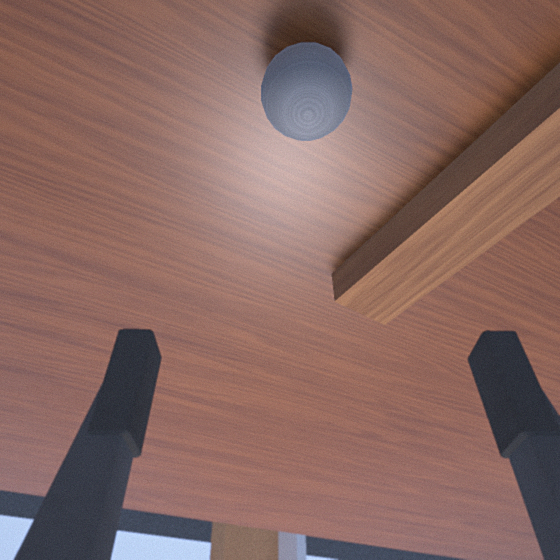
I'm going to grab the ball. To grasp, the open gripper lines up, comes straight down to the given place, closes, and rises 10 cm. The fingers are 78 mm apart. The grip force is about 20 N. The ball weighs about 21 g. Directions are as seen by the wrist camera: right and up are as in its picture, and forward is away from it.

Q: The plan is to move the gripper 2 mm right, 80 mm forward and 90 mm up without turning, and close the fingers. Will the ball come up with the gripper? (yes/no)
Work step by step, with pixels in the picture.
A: Open fingertips: (214, 104) and (397, 106)
Their height above the table: 33 mm
Way in: clear.
The fingers overlap it by 7 mm from their tips.
They meet a corner or a slope.
That's too steep for friction to hold.
Answer: no

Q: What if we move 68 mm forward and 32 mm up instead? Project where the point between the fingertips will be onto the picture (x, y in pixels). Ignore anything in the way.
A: (302, 240)

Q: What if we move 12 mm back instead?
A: (320, 352)

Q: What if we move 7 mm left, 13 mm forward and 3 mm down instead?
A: (286, 350)
